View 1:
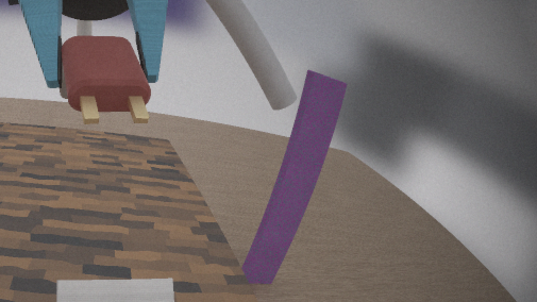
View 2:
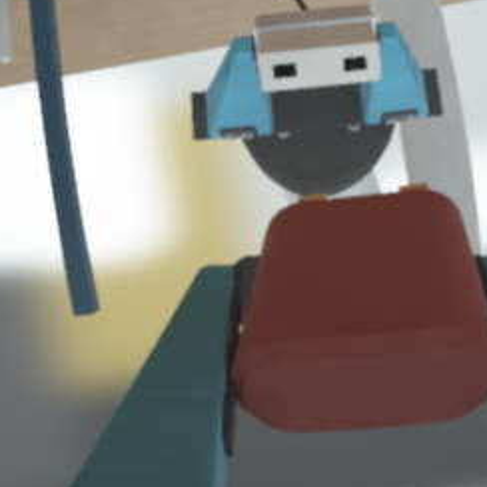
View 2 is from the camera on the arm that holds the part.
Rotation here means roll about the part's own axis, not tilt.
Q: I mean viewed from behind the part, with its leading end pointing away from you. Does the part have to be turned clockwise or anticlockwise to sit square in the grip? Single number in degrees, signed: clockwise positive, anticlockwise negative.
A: 8.2
